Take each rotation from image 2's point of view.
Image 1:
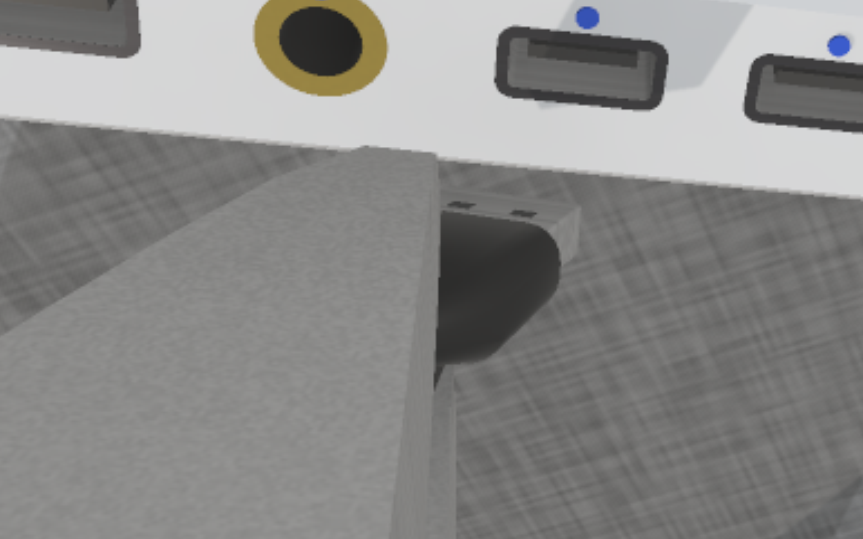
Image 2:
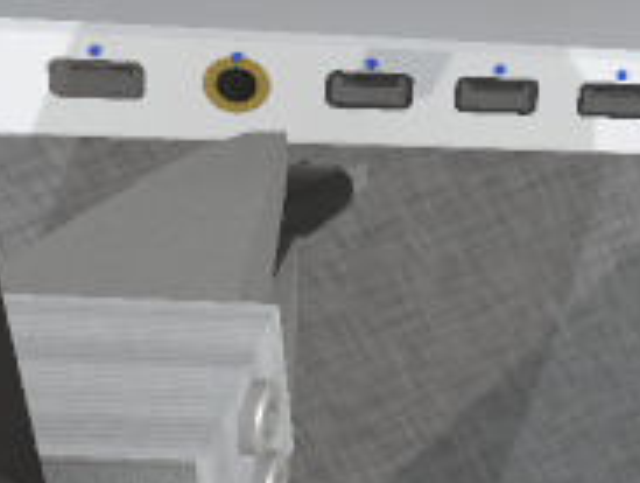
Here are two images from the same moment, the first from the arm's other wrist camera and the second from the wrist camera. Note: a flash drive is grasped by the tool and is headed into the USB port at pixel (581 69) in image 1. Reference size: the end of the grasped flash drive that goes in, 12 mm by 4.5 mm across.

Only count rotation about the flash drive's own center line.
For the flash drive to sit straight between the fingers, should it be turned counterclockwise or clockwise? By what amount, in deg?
Clockwise, 1.4 deg
